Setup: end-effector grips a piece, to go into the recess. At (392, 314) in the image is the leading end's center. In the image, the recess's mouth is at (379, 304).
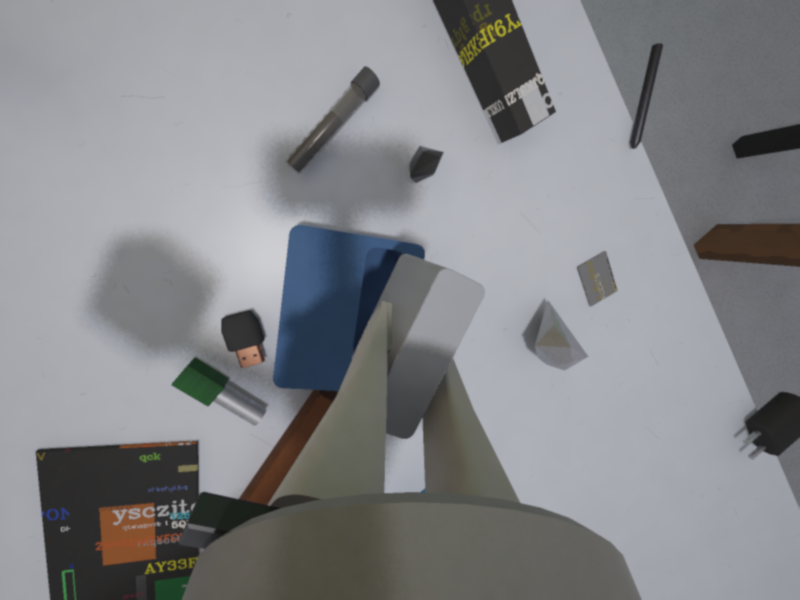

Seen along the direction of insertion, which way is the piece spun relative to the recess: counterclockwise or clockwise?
It's spun clockwise.
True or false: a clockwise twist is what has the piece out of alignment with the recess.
True
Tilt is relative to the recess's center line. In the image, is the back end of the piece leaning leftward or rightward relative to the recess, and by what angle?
Leftward, 2°
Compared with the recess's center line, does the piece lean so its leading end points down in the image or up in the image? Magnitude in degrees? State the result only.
Up, 1°
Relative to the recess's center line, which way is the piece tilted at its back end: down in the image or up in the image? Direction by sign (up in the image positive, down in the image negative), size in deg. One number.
-1
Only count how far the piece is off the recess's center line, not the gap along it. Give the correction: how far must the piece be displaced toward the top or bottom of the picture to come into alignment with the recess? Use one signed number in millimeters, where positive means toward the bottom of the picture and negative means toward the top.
+1 mm
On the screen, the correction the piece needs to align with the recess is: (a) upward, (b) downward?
(b) downward
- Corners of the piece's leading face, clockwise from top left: (402, 251), (435, 267), (382, 374), (349, 361)
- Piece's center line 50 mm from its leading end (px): (421, 352)
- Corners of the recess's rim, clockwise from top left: (367, 245), (407, 252), (389, 358), (351, 356)
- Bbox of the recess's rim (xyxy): [351, 245, 407, 358]
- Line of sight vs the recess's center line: 16°
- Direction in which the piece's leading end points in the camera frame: [-0.21, -0.20, 0.96]
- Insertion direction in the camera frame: [-0.25, -0.19, 0.95]
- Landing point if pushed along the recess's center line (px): (379, 301)
